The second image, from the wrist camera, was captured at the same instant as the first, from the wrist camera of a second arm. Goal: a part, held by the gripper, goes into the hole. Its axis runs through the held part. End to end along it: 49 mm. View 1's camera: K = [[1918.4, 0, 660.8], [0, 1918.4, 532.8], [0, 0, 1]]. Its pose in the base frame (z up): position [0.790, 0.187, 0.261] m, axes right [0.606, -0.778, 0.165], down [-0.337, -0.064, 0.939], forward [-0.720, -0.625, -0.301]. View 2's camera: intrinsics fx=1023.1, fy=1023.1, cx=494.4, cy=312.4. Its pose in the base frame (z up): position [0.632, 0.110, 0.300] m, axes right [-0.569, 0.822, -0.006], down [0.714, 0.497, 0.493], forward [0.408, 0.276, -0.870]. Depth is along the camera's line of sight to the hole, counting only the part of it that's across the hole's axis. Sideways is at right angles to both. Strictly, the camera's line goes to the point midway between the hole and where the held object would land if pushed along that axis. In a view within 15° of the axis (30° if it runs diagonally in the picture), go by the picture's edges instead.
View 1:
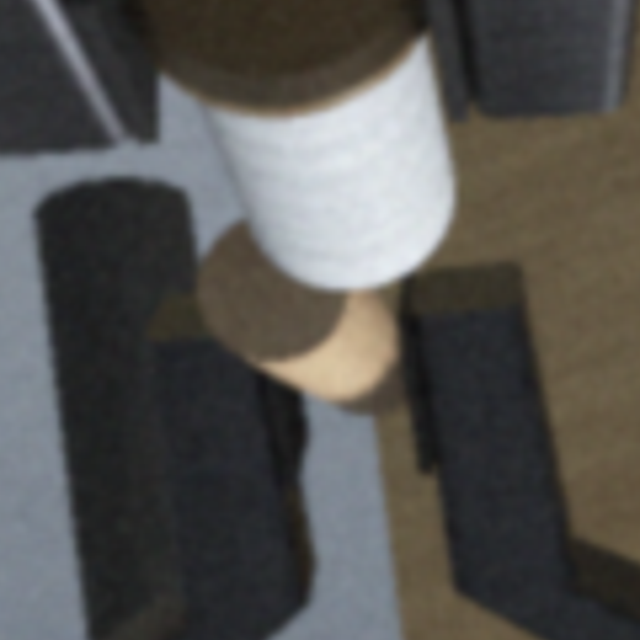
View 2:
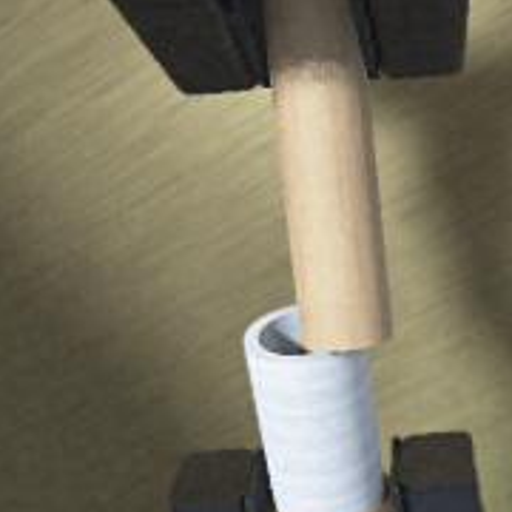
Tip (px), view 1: [273, 287]
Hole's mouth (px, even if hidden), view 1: [349, 193]
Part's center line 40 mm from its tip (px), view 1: [355, 352]
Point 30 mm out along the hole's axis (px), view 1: [403, 366]
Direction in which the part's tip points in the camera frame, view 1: [0.02, -0.01, -1.00]
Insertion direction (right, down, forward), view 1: [0.01, -0.30, -0.96]
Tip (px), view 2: [348, 339]
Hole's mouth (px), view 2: [304, 331]
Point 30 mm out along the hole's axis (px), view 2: [262, 72]
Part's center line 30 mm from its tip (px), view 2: [316, 56]
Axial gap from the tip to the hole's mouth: 1.7 mm
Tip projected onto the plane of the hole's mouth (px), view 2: [350, 352]
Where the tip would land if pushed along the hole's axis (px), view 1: [268, 276]
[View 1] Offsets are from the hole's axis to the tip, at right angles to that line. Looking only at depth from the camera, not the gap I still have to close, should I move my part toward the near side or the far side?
Toward the far side.
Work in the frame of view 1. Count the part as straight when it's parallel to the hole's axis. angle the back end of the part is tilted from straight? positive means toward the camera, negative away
-16°
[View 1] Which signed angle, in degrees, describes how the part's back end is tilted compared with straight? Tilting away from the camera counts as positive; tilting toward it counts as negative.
+16°
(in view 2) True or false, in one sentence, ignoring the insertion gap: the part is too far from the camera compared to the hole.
False, it is not too far from the camera.
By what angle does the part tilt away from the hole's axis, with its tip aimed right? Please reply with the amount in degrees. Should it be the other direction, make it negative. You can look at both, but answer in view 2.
-2
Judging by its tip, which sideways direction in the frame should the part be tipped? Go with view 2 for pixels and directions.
Right
